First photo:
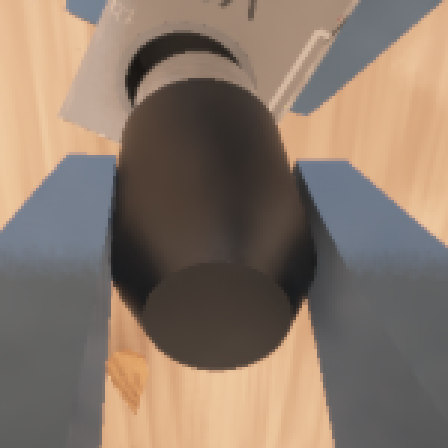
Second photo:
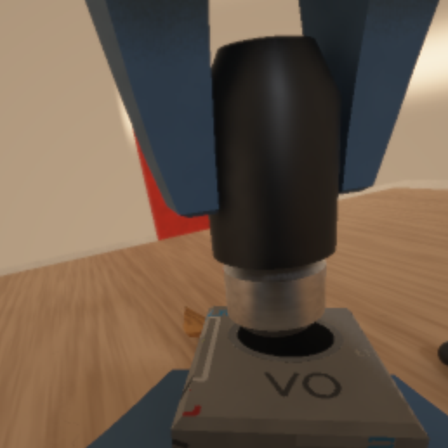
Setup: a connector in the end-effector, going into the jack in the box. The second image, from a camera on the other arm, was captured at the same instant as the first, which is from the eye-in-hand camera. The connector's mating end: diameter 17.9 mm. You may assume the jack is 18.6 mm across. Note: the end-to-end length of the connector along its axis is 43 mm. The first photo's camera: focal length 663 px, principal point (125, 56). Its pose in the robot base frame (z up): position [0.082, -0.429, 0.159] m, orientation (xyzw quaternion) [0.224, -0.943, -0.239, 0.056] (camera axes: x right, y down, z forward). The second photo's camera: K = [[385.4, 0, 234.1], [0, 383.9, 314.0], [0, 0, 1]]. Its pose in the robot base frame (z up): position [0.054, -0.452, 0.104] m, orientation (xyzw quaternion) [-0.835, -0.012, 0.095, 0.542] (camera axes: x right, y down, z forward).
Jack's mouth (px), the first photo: (184, 85)
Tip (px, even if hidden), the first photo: (195, 98)
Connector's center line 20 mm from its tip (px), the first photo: (202, 174)
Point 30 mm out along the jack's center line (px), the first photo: (166, 210)
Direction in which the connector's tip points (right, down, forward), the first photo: [0.05, -0.42, 0.91]
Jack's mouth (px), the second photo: (284, 334)
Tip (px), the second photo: (276, 320)
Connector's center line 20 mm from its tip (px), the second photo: (272, 213)
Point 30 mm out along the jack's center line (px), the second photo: (294, 168)
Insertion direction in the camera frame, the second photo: [0.00, 0.93, 0.38]
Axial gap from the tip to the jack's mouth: 3.0 mm
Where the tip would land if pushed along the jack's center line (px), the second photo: (275, 335)
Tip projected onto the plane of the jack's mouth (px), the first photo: (196, 88)
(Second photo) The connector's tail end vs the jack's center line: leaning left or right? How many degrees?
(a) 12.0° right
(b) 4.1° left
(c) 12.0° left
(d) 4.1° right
b
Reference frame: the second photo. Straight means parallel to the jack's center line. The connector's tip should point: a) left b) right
a
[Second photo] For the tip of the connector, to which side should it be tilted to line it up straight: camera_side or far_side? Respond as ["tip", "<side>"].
["tip", "camera_side"]
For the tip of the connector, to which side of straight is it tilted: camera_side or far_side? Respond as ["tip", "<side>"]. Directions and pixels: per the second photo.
["tip", "far_side"]
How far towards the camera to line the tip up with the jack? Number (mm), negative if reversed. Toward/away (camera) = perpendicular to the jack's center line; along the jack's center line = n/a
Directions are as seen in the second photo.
-0.5
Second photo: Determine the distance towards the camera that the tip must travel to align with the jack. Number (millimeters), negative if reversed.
-0.5
